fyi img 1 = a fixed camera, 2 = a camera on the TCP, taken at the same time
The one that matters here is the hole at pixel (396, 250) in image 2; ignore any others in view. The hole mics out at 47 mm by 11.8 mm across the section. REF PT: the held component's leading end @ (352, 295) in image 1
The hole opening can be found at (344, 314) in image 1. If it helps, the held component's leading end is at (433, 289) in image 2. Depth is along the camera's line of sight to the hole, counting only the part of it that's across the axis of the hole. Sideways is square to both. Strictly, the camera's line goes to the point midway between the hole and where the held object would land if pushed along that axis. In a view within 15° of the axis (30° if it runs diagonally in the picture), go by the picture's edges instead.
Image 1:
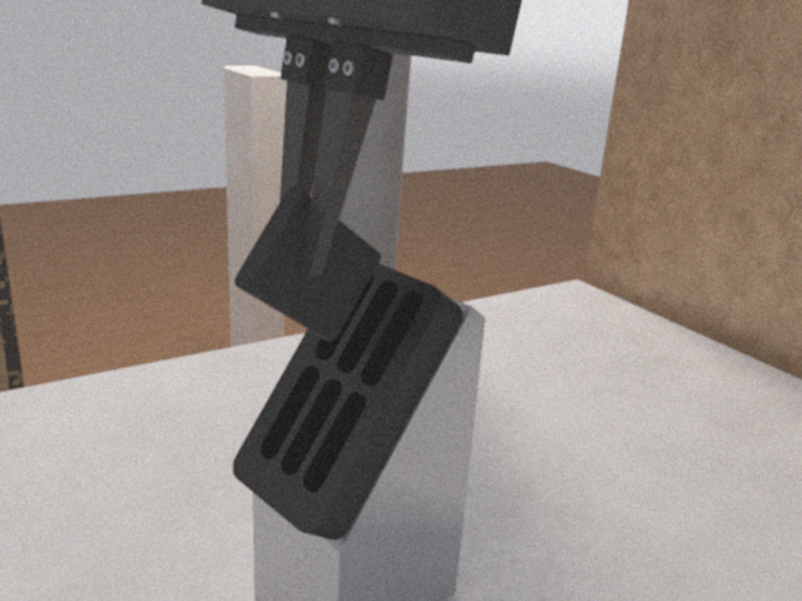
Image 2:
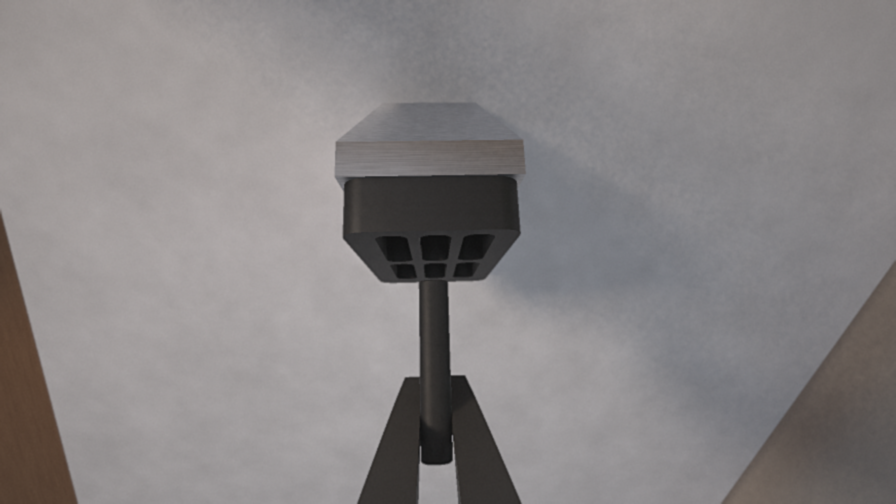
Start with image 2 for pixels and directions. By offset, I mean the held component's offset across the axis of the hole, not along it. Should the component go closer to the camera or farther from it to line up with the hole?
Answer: Farther
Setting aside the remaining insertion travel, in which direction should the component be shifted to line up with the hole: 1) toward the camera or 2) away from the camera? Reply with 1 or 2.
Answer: 2
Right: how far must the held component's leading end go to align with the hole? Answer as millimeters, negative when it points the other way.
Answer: -14.6
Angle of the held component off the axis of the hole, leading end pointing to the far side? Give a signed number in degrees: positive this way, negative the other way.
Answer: 1
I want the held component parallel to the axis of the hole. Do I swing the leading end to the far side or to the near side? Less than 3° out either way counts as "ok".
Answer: ok
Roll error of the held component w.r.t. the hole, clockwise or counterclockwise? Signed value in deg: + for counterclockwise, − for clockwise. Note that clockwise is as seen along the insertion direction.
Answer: 0
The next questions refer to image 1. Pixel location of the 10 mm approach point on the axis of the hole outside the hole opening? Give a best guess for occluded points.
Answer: (331, 306)
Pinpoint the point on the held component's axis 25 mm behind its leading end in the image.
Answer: (317, 271)
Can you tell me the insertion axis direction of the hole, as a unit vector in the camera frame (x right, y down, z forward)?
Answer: [0.53, 0.39, 0.75]
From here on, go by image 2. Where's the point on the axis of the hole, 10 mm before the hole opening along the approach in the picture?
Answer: (396, 274)
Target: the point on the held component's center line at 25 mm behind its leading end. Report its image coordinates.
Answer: (434, 356)
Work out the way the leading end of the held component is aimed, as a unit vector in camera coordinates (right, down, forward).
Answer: [-0.03, -0.97, 0.23]
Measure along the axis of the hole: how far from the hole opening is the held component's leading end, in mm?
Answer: 17.3 mm
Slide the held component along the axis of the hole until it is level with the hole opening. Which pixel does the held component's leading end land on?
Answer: (432, 245)
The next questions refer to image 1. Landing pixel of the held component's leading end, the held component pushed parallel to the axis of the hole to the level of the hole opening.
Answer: (374, 310)
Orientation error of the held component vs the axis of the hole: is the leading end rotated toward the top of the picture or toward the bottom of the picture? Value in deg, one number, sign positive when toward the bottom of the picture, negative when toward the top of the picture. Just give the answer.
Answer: 1
